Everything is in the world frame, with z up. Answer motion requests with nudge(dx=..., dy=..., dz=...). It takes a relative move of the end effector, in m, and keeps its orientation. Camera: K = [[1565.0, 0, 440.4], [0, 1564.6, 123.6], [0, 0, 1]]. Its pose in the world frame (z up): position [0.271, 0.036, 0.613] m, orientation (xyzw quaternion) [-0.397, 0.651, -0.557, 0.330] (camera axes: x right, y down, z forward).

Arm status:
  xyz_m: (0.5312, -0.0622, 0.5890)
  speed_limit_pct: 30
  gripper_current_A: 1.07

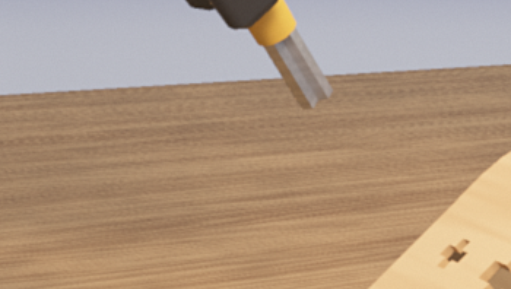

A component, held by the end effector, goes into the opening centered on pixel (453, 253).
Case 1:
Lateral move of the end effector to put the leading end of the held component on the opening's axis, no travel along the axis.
nudge(dx=-0.0073, dy=-0.0001, dz=0.0001)

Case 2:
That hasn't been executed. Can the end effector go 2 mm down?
nudge(dx=0.0000, dy=0.0000, dz=-0.0020)

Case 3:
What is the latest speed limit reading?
30%
